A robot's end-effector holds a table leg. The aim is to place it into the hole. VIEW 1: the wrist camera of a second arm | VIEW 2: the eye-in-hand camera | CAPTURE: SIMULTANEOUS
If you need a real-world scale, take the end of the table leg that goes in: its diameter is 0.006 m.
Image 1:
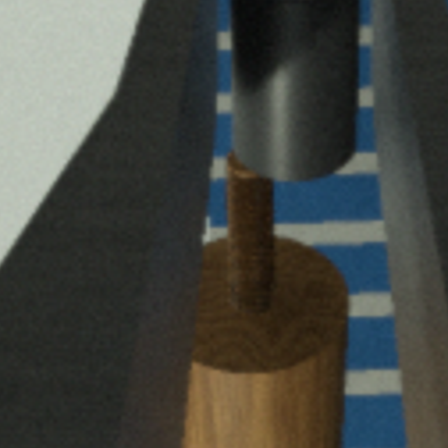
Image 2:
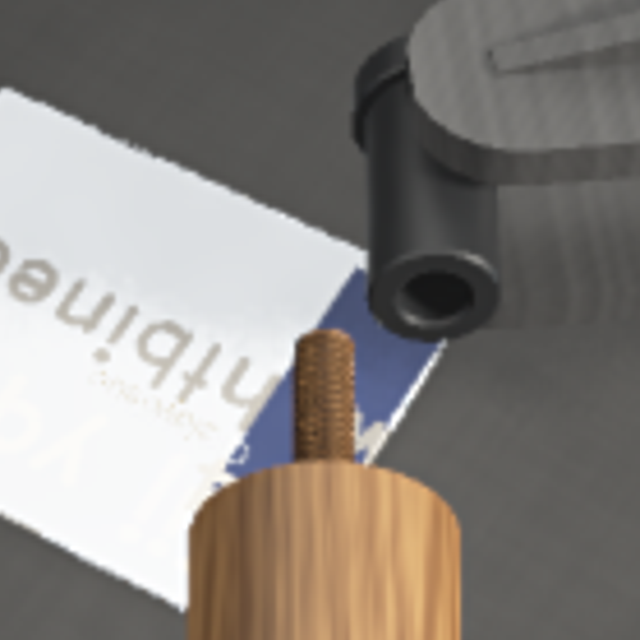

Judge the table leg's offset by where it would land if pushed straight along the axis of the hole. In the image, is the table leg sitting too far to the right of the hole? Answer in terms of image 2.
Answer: No
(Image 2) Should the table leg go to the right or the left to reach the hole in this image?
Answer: The right
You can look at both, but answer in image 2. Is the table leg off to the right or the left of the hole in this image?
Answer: The left
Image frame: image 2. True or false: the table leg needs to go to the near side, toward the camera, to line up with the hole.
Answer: False
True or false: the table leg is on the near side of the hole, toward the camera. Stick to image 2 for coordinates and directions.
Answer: True
